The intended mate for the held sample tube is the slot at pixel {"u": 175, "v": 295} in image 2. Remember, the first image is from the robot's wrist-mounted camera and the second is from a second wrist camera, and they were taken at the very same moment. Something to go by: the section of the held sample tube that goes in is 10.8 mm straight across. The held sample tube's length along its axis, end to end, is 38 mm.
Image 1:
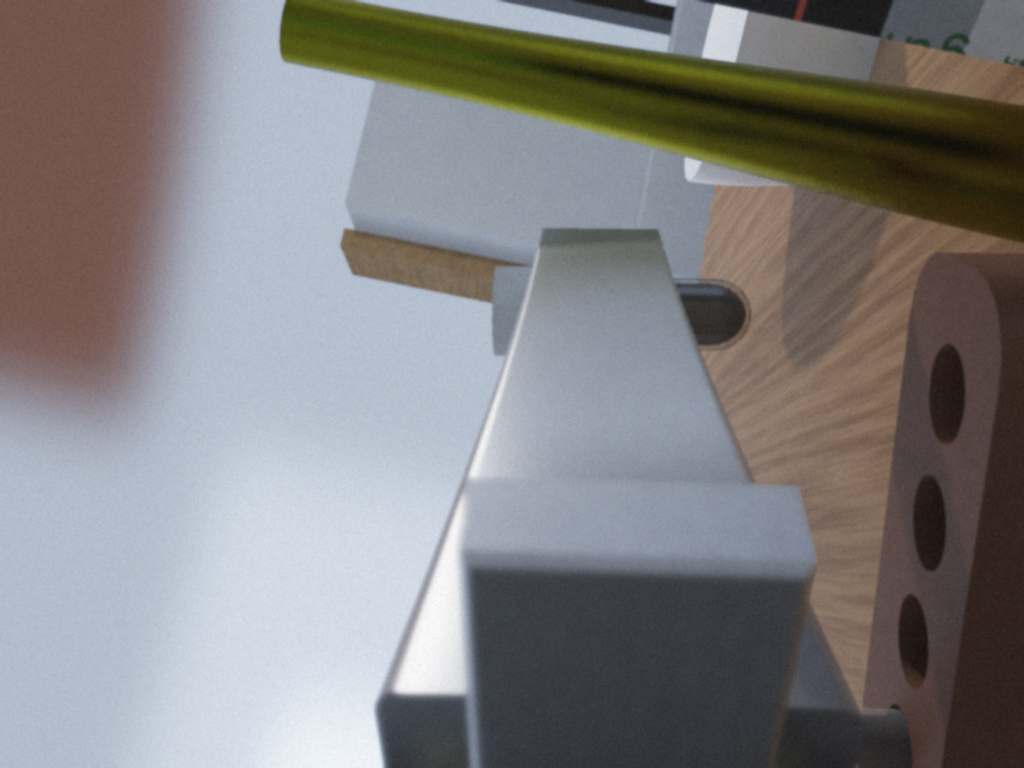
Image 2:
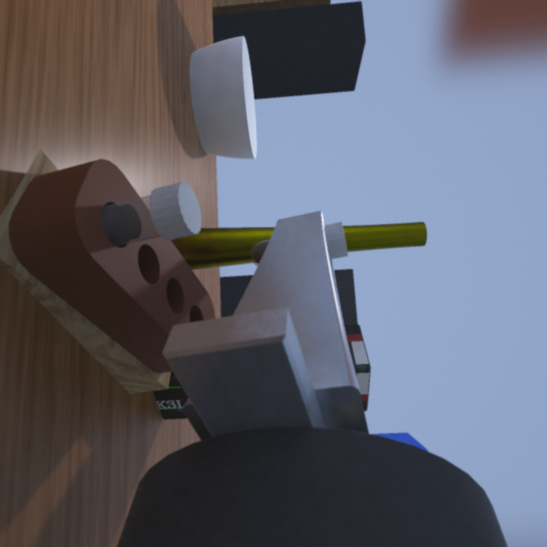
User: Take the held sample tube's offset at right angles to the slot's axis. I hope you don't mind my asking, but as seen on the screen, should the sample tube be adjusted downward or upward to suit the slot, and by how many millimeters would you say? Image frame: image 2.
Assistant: Downward, 8.8 mm
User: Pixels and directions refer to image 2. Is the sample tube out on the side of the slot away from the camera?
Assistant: Yes
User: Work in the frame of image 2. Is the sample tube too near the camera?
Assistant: No
